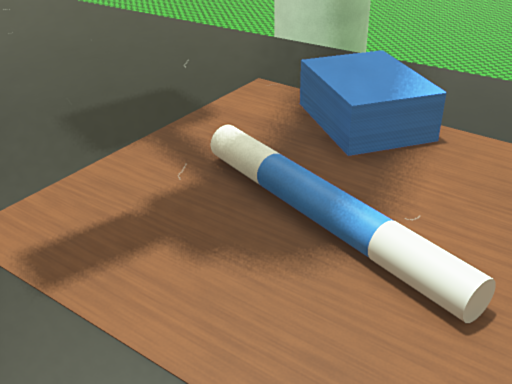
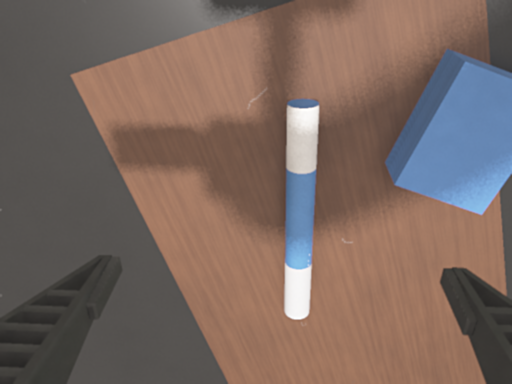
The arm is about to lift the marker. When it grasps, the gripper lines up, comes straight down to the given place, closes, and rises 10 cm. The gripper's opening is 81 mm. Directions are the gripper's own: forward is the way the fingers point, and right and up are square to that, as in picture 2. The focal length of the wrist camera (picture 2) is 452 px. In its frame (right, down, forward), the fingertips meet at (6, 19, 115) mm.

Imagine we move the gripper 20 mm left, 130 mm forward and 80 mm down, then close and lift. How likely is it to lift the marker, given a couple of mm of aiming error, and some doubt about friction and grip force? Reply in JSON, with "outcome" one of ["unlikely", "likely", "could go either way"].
{"outcome": "could go either way"}

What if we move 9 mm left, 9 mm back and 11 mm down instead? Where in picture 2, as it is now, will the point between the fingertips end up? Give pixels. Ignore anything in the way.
(239, 325)

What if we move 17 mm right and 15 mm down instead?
(340, 315)

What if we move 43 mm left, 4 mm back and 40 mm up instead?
(77, 121)

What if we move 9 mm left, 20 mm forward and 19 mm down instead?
(248, 274)
